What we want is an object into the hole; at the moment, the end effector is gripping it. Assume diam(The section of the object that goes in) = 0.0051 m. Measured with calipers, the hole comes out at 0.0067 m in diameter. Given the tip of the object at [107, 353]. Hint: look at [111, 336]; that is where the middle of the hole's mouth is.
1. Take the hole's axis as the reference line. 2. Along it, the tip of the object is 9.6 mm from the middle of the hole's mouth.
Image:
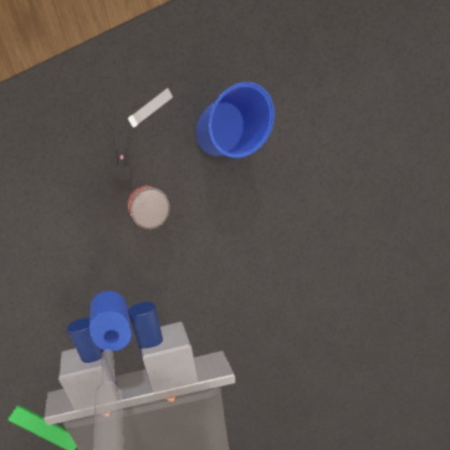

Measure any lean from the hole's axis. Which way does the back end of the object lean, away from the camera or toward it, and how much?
Away from the camera, 7 degrees.

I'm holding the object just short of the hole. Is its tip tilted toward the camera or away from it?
Toward the camera.

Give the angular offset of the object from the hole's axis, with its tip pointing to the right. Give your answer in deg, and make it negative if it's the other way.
1

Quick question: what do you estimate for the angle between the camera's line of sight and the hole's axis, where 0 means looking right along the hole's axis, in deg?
34

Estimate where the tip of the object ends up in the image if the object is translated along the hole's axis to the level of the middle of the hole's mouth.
[107, 339]
